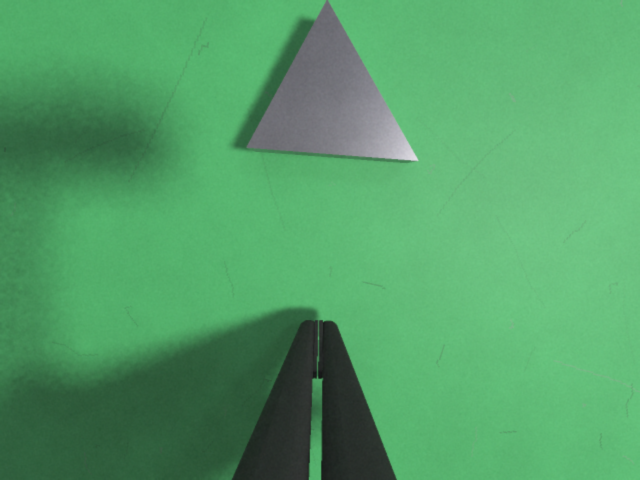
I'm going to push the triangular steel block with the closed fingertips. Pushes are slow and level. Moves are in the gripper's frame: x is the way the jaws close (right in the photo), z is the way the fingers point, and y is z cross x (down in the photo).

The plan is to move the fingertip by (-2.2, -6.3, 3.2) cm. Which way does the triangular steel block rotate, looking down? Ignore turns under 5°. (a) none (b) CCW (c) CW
c

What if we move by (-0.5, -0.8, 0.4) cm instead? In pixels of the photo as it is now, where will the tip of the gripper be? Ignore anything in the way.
(304, 298)

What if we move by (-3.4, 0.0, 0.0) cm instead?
(223, 321)
